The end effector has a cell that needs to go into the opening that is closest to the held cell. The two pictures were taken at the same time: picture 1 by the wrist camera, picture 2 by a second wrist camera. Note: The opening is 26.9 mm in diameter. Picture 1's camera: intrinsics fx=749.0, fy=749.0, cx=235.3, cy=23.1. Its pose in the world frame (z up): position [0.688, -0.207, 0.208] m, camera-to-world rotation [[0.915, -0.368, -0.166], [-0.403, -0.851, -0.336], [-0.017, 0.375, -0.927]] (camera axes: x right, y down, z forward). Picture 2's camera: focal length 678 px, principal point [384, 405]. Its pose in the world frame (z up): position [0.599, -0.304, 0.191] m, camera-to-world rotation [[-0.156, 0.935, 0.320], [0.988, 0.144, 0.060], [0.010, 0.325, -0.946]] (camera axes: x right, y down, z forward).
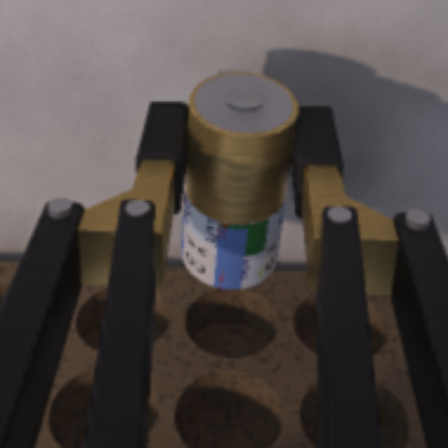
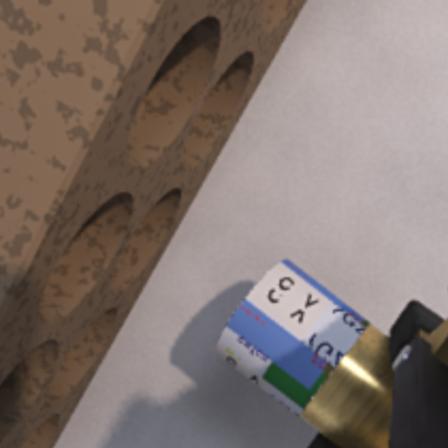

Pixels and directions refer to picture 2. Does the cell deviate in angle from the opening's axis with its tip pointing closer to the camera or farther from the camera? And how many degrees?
farther, 7 deg
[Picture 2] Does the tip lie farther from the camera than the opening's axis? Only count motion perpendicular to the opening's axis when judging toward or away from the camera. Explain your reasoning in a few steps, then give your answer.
Picture 2: tip at [251, 305], opening at [146, 241]
Picture 1: tip at [229, 251], opening at [231, 321]
Let g be the gap along the axis, d the offset away from picture 2's camera, and s the offset downward in picture 2
s ≈ -0.7 mm
In picture 2 it looks 24.8 mm out along the axis: 0.98 g + 0.21 d = 24.8
In picture 1 it looks 17.4 mm out along the axis: 0.72 g + 0.67 d - 0.17 s = 17.4
Solving: g = 25.7 mm, d = -1.8 mm
So: no
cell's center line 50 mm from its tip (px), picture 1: [243, 101]
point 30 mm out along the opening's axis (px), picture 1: [234, 234]
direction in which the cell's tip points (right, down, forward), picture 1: [-0.07, 0.86, 0.50]
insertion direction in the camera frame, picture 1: [-0.03, 0.93, 0.37]
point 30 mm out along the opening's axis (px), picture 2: [266, 319]
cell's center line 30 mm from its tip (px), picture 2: [360, 389]
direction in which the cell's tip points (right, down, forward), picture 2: [-0.79, -0.61, -0.07]
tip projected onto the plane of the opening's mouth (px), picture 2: [146, 238]
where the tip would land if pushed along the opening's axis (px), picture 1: [227, 325]
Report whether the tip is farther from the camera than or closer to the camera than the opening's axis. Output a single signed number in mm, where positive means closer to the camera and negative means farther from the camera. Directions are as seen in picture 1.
1.7
